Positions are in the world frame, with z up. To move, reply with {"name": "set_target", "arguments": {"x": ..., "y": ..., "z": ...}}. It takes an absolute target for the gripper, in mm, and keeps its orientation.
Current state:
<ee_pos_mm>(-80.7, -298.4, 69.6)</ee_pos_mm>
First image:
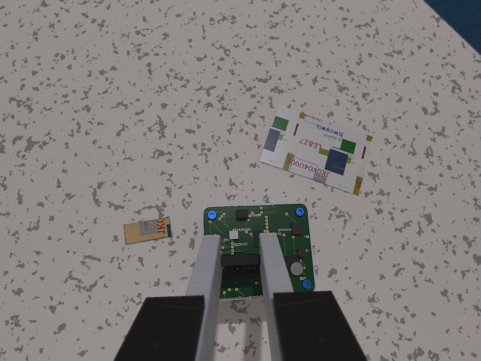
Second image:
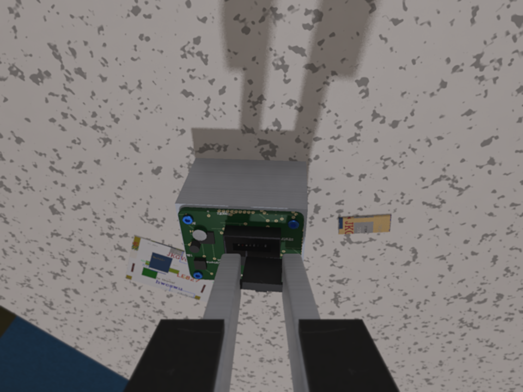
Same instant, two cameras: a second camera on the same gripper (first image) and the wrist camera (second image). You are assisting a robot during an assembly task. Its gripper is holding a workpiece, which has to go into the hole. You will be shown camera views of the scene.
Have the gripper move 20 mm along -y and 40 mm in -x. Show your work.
Now at (-80.7, -298.4, 69.6)
Move by (-40.0, -20.0, 0.0)
x: -80.7 - 40.0 = -120.7
y: -298.4 - 20.0 = -318.4
z: 69.6 + 0.0 = 69.6
So: {"name": "set_target", "arguments": {"x": -120.7, "y": -318.4, "z": 69.6}}
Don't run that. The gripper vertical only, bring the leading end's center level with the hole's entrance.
{"name": "set_target", "arguments": {"x": -80.7, "y": -298.4, "z": 66.8}}
